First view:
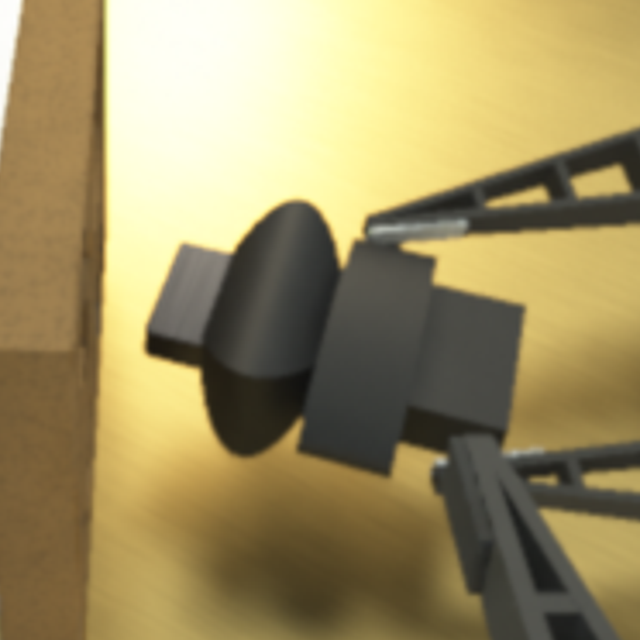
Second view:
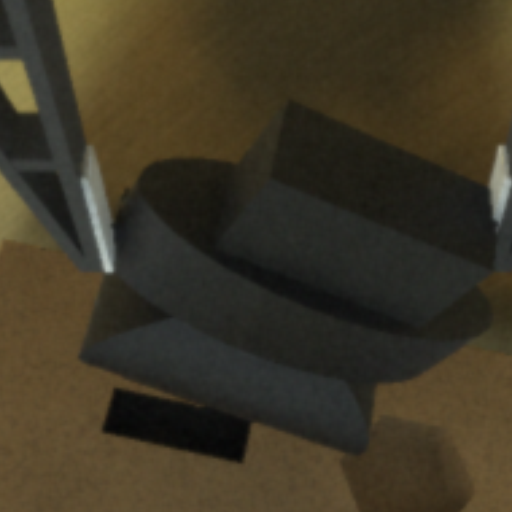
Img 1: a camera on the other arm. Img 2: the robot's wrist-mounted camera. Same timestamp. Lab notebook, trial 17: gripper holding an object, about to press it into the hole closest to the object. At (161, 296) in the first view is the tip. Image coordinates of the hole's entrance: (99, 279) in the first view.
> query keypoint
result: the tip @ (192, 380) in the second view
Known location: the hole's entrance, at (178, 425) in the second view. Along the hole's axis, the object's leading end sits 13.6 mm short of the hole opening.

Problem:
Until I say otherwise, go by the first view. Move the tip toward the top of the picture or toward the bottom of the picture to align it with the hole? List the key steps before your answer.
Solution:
Tip at (161, 296), hole at (99, 279)
Gap along the axis ≈ 13.6 mm
Pushed straight in, it lands at (99, 294)
Its miss has a component of 14.8 px toward the bottom of the picture
Scale that way ≈ 4.63 px/mm
Offset = 14.8 / 4.63 = 3.2 mm
So: up
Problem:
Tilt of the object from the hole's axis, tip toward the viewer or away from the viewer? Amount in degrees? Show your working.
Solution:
If it were straight, the object would be seen about 91° from end-on
It's seen about 80° from end-on
Its rear end leans 91 - 80 = 11° toward the viewer, so its tip points away from the viewer
So: away, 11°
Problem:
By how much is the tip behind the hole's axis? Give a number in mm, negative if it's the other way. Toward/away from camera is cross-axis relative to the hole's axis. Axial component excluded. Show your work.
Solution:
The first view: tip at (161, 296), hole at (99, 279)
The second view: tip at (192, 380), hole at (178, 425)
Let g be the gap along the axis, d the offset away from the first view's camera, and s the offset downward in the first view
s ≈ 3.2 mm
In the first view it looks 13.6 mm out along the axis: 1.0 g + 0.03 d = 13.6
In the second view it looks 8.5 mm out along the axis: 0.39 g + 0.74 d + 0.54 s = 8.5
Solving: g = 13.5 mm, d = 2.0 mm
So: 2.0
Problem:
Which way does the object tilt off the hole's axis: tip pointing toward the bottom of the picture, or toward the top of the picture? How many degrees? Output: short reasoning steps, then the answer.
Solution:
Tip at (161, 296)
50 mm back along its center line: (390, 354)
If it were straight, that would be at (391, 302)
The difference has a component of 50.4 px toward the bottom of the picture
At about 4.74 px/mm, that's 50.4 / 4.74 = 10.6 mm
Its rear end leans asin(10.6 / 50) = 12° that way, so its tip points toward the top of the picture
So: up, 12°
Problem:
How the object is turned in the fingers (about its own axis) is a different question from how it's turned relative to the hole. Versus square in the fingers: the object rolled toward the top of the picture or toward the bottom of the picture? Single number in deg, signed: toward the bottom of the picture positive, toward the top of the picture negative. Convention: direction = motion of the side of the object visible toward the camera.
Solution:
-10
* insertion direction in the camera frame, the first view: [-1.00, -0.03, 0.02]
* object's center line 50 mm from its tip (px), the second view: (309, 266)
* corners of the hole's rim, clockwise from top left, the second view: (114, 386), (253, 418), (243, 464), (100, 432)
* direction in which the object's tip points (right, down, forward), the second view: [-0.42, 0.42, 0.80]
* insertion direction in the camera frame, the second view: [-0.15, 0.51, 0.85]
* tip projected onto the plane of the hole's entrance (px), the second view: (187, 410)
